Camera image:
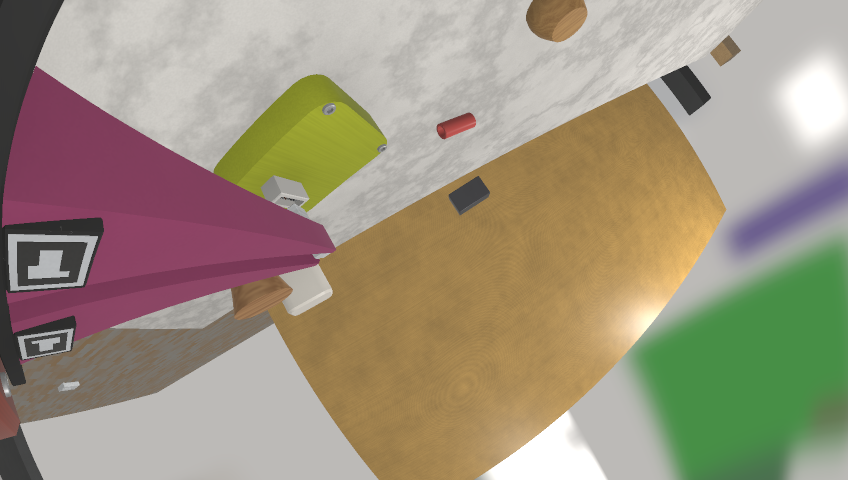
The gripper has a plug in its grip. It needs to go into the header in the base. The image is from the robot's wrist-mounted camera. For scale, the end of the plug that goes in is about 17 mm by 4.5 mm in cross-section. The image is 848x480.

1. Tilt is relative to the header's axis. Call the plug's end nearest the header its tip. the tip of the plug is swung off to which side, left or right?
left
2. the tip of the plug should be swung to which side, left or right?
right
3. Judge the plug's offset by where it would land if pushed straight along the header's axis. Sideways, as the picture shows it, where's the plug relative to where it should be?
Too far right
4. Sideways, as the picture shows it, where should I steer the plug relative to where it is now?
Further left
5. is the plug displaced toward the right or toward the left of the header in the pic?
toward the right
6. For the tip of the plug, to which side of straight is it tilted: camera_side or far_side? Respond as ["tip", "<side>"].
["tip", "camera_side"]
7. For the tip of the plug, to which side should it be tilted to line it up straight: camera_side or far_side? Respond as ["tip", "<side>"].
["tip", "far_side"]
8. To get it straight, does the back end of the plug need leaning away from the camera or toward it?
Toward the camera
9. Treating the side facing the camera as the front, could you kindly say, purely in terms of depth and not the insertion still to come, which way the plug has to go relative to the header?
Toward the front
